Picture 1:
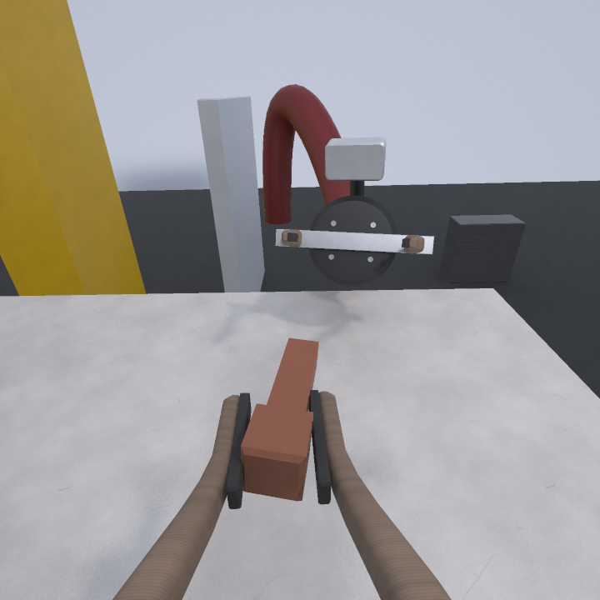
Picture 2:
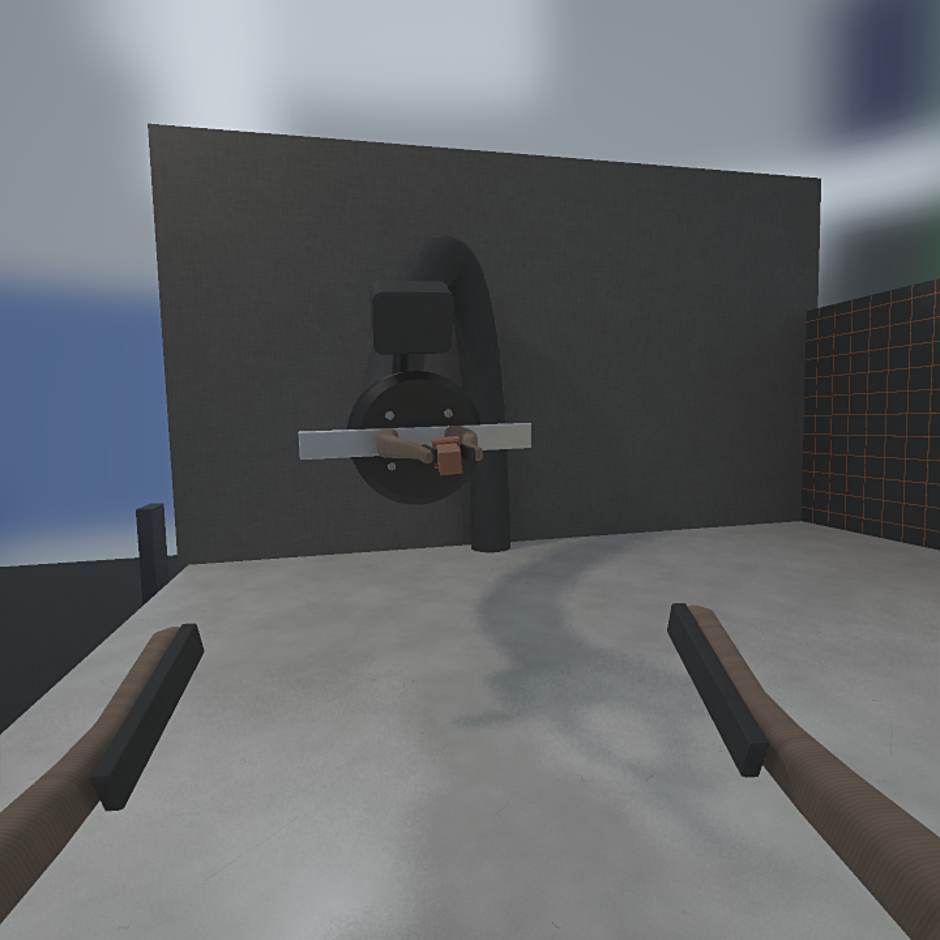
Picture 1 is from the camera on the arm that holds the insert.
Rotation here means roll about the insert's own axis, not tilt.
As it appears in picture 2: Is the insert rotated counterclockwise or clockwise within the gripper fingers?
counterclockwise
